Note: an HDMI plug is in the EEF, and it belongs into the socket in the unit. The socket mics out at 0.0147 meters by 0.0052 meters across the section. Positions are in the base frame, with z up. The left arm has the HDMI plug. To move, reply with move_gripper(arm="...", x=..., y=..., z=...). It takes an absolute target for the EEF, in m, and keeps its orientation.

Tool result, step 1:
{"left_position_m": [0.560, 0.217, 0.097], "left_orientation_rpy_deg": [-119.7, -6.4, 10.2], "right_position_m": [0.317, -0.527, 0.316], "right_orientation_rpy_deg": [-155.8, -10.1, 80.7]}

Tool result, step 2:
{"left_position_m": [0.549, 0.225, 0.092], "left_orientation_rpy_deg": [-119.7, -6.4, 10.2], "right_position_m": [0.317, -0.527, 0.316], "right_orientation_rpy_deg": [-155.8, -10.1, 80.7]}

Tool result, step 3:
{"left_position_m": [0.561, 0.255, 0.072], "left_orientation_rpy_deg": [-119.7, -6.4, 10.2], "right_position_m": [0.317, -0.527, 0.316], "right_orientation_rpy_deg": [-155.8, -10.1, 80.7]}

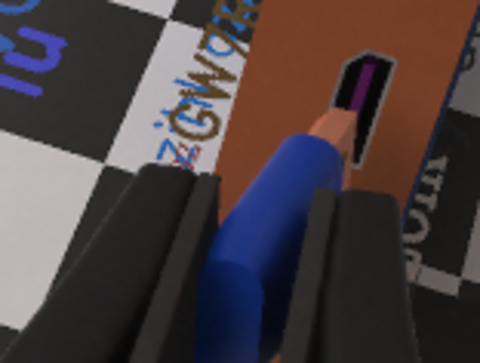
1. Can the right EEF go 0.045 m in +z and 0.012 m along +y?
move_gripper(arm="right", x=0.317, y=-0.515, z=0.361)
